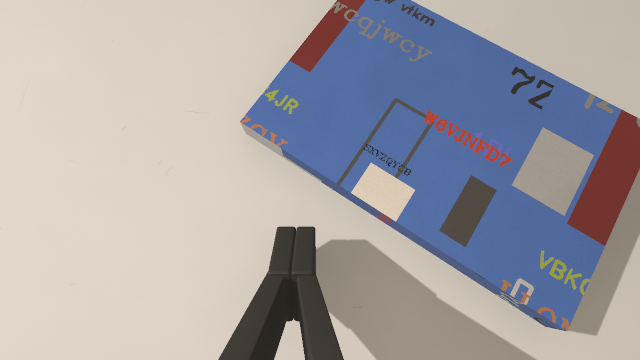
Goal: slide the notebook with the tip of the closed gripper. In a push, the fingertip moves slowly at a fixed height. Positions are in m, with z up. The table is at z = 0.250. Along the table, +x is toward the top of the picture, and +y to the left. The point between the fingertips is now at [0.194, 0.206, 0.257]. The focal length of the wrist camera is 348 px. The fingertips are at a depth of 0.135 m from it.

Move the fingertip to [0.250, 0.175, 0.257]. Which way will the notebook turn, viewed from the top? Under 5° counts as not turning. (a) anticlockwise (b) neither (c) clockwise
c

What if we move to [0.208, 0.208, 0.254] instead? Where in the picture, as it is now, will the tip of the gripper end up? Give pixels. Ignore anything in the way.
[294, 214]
